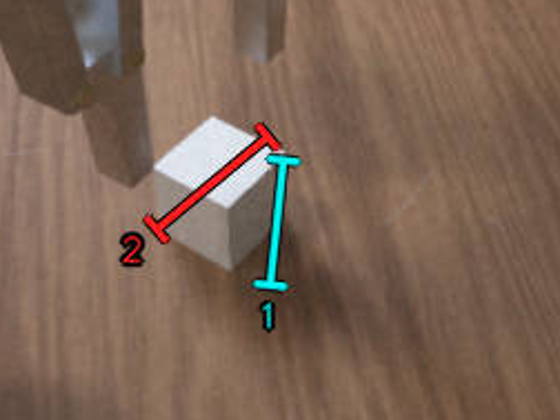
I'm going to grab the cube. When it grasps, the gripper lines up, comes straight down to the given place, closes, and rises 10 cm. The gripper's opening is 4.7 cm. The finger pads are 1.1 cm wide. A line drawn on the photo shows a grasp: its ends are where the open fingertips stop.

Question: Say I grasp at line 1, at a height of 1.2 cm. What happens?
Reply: It slips out as the fingers close.
